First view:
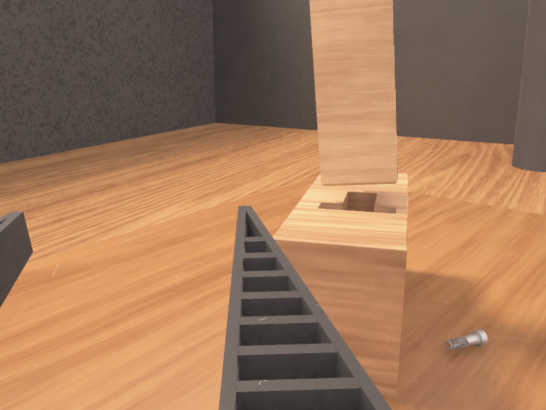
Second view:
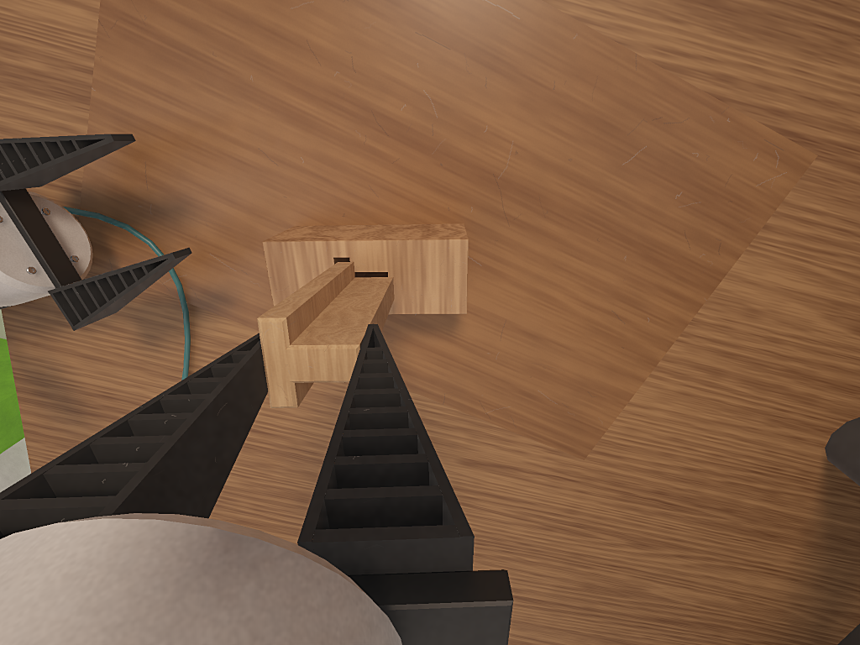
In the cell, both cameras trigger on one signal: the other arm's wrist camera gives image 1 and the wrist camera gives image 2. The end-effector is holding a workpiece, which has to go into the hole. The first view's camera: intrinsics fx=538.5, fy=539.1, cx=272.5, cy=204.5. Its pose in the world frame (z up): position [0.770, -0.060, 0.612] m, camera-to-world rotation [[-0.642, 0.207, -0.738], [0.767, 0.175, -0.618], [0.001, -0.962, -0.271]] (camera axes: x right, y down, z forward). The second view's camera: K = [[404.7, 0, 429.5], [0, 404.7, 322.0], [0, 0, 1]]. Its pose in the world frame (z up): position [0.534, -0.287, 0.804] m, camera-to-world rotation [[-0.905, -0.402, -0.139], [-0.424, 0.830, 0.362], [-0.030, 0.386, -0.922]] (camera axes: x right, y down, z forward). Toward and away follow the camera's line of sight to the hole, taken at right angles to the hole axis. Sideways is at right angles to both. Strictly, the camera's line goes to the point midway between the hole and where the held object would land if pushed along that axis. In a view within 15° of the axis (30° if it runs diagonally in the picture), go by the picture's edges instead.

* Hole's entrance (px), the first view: (359, 201)
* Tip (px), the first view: (361, 178)
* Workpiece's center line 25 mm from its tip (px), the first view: (359, 127)
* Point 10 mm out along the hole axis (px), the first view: (360, 181)
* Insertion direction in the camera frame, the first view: [0.00, 0.96, 0.27]
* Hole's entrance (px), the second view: (362, 282)
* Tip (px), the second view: (367, 288)
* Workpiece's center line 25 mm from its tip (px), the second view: (360, 297)
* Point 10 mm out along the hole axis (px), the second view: (359, 287)
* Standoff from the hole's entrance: 10 mm
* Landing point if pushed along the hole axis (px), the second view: (369, 283)
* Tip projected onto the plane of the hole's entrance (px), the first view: (361, 198)

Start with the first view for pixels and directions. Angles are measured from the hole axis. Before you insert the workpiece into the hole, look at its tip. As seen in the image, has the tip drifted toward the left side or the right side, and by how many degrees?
The right side, 5 degrees

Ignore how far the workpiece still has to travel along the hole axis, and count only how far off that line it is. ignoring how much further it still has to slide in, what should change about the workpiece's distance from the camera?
make it closer

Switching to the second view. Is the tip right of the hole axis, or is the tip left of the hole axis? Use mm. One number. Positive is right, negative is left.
4

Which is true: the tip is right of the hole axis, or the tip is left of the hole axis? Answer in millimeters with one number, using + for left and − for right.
-4
